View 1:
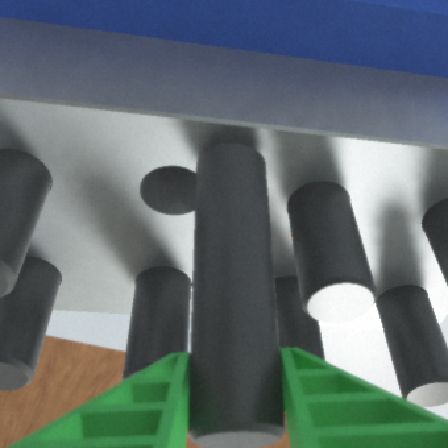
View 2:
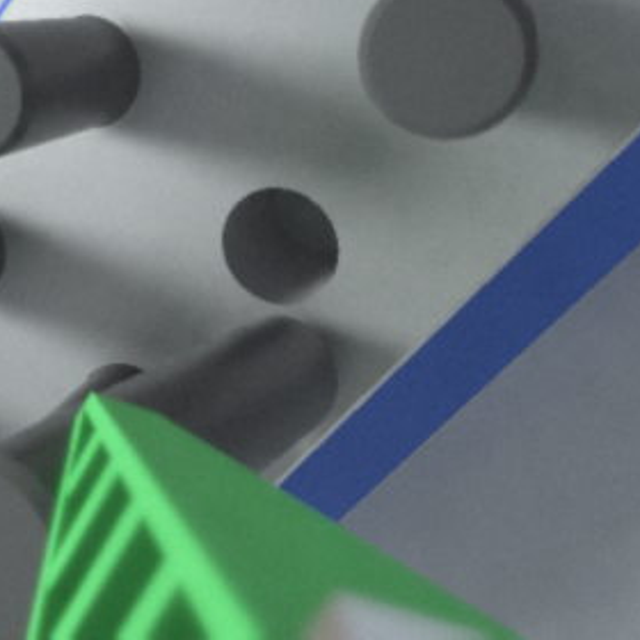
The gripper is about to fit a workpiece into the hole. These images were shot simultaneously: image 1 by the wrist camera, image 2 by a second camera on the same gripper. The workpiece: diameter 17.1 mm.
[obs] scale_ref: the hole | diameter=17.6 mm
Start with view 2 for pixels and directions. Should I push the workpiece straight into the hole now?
No. Tilt the workpiece's back end 10° right and 6° toward the bottom of the picture, pivoting on its tip. Shift the workpiece 0.17 cm left and 1.82 cm toward the top of the picture. Then slide it straight in.
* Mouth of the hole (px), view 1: (173,191)
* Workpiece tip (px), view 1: (231,163)
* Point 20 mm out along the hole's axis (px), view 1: (168,249)
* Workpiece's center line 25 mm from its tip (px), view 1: (233,252)
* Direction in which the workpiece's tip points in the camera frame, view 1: [-0.03, -0.79, 0.61]
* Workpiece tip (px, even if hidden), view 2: (285,371)
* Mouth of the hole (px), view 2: (278,246)
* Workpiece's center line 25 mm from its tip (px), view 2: (200,425)
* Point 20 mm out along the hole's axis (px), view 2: (237,288)
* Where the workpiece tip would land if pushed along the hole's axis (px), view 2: (287,367)
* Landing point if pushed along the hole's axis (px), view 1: (230,159)

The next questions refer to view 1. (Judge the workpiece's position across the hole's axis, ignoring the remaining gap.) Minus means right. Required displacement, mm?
14.3 mm

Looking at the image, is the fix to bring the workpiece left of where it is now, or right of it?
The fix is to bring it left.
